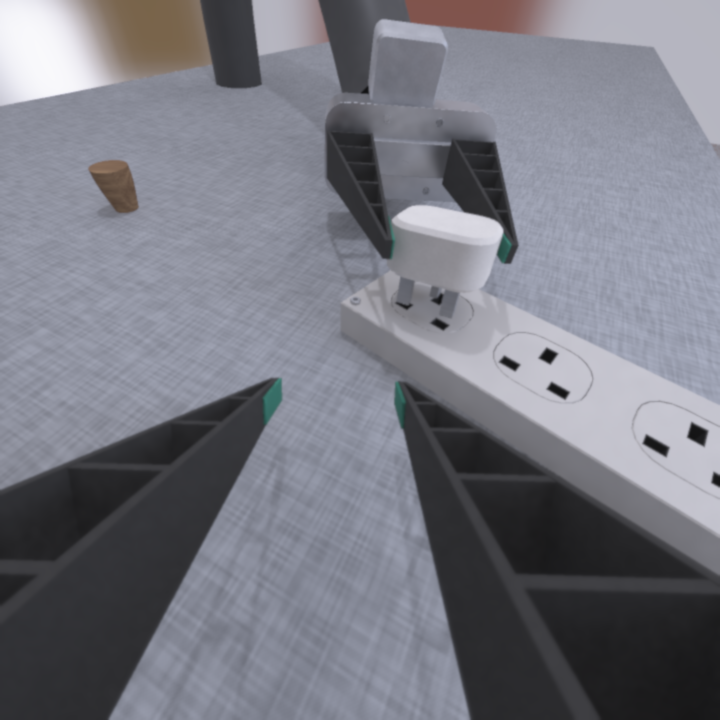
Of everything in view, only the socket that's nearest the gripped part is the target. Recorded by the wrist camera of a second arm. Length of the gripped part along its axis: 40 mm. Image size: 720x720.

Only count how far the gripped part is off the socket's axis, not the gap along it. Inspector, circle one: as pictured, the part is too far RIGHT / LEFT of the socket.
Left
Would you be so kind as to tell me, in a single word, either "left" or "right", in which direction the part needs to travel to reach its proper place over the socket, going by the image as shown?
right
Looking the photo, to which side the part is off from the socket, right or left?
Left
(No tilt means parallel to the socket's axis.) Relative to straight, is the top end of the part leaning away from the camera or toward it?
It leans 9 degrees away from the camera.
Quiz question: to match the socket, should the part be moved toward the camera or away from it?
Away from it
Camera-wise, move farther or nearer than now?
Farther
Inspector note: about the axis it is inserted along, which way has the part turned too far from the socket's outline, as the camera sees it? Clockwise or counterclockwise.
counterclockwise
